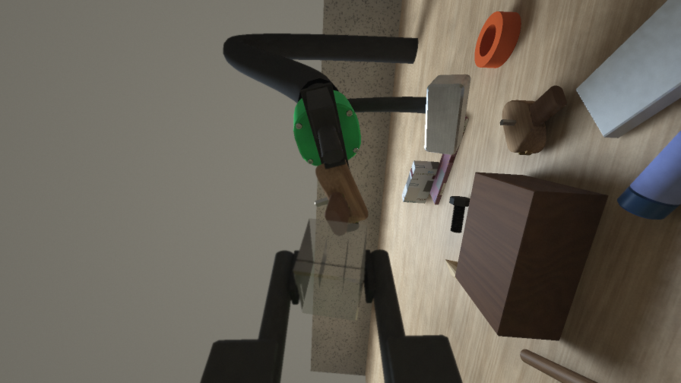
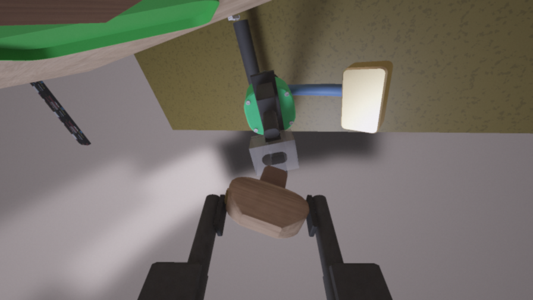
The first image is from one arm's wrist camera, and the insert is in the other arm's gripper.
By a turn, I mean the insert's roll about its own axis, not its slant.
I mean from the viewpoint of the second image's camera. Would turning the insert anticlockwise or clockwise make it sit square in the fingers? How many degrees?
anticlockwise, 14°
